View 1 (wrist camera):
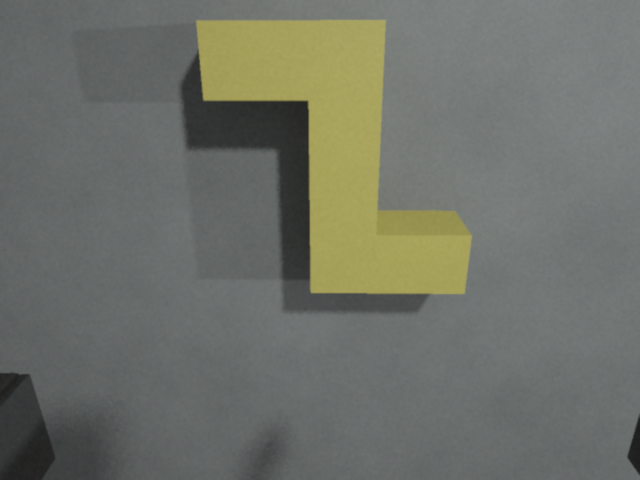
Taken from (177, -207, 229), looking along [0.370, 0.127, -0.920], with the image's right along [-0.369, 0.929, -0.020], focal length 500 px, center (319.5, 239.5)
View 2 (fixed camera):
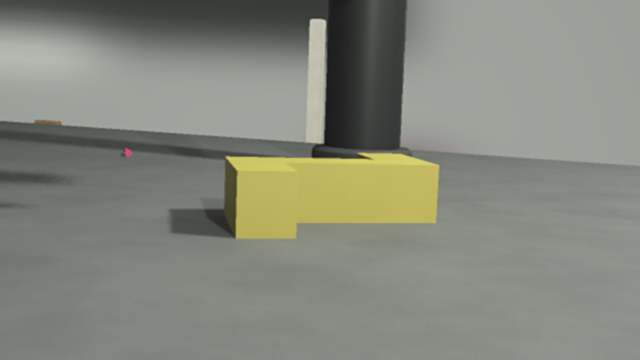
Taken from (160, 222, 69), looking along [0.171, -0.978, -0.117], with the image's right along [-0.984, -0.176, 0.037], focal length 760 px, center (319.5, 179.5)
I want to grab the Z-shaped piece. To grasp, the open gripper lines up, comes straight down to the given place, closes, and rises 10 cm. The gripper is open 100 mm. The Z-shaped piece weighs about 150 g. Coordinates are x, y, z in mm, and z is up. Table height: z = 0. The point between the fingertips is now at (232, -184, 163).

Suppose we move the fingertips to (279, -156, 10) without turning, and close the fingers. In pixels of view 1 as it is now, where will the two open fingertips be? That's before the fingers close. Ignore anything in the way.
(246, 280) and (450, 278)

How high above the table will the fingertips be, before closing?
10 mm

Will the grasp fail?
Yes
